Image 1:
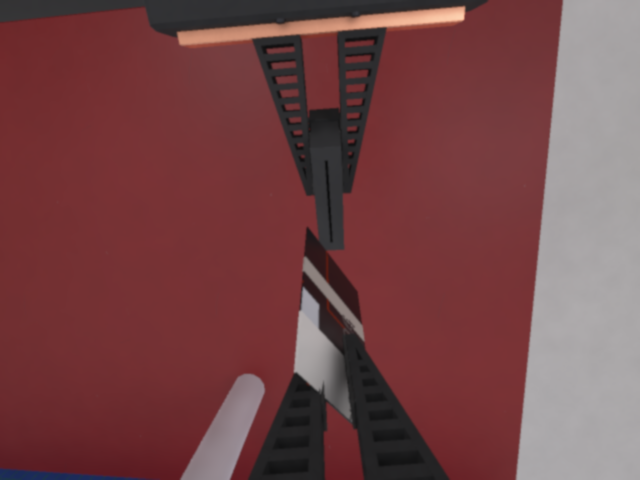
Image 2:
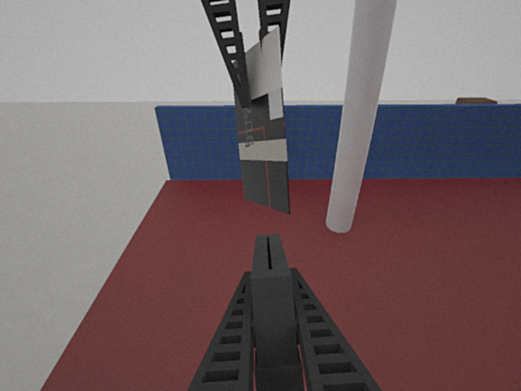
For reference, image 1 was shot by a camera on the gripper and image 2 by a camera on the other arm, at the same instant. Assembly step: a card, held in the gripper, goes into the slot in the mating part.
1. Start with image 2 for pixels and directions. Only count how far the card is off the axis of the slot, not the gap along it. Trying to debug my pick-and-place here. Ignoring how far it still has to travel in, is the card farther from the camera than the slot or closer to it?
Farther

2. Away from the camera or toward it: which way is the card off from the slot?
away

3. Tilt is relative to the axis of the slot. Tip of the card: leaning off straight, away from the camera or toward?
Away

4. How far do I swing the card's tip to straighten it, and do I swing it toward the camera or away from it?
7°, toward the camera
